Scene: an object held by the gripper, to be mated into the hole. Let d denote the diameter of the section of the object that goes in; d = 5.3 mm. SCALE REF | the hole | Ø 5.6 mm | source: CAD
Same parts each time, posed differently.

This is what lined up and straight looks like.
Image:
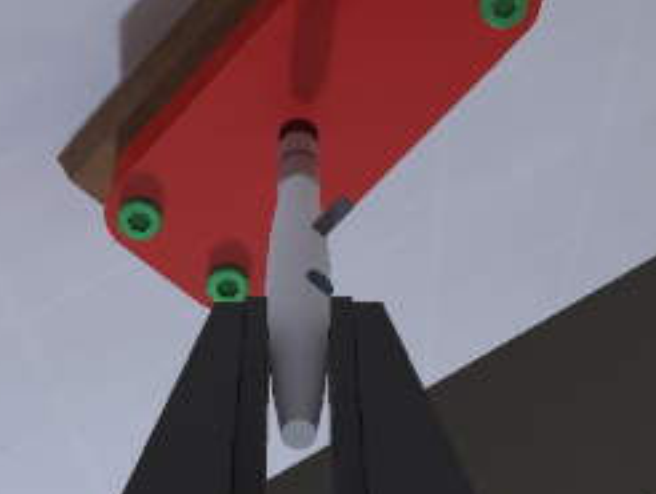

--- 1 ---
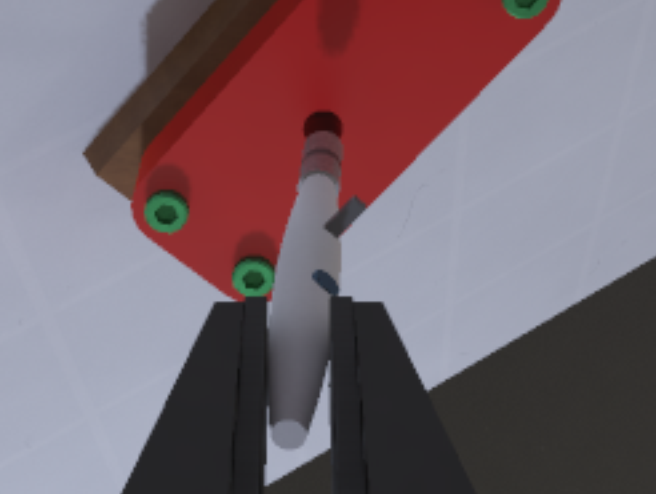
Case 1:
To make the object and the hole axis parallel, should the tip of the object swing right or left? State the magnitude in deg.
4° left

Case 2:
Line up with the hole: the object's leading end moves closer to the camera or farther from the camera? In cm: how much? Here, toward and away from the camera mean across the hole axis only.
0.00 cm

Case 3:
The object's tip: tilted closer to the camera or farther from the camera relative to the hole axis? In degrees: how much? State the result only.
0°

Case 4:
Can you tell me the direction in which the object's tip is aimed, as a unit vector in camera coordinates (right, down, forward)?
[0.07, -0.42, 0.91]

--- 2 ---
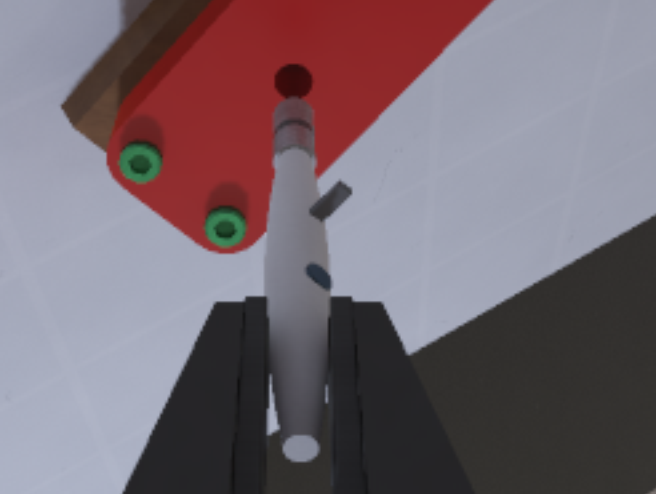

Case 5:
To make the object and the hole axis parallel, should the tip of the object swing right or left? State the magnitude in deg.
1° right

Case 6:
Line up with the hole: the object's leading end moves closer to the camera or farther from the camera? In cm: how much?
0.12 cm farther

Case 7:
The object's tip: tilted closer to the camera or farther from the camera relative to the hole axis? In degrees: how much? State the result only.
5° closer

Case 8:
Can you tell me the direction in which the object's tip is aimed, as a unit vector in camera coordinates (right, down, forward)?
[-0.01, -0.51, 0.86]

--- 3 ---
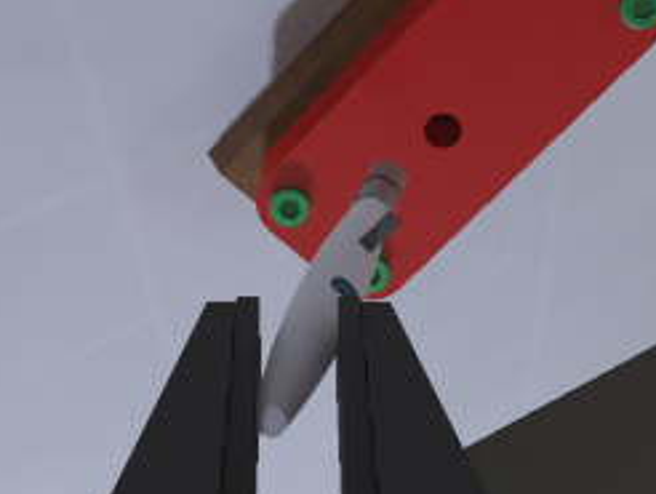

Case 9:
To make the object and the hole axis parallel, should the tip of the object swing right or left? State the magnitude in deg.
10° left

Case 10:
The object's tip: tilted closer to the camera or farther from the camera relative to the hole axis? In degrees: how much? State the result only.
3° farther

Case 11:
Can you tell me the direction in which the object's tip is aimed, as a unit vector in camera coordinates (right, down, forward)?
[0.22, -0.34, 0.91]

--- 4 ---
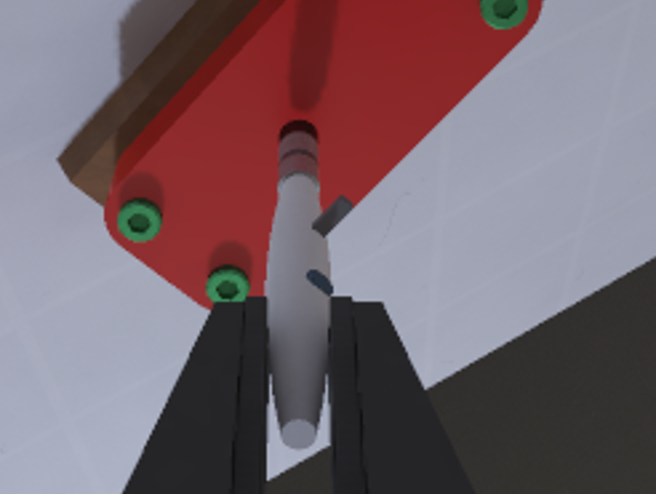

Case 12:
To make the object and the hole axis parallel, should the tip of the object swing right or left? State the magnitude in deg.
0°

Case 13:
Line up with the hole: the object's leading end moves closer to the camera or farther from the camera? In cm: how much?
0.00 cm

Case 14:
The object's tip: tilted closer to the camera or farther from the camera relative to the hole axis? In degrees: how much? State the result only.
0°

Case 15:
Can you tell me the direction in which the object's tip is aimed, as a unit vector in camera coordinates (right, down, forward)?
[0.00, -0.42, 0.91]

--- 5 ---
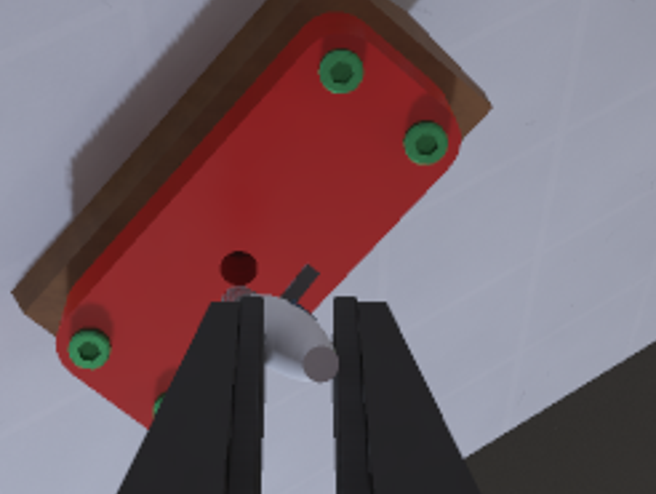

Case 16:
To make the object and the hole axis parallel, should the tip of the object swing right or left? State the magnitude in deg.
7° right

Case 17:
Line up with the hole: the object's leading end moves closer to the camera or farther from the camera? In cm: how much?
0.00 cm

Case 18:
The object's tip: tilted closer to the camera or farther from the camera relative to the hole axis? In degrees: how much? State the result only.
20° farther

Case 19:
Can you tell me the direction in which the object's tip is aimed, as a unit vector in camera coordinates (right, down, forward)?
[-0.16, 0.01, 0.99]
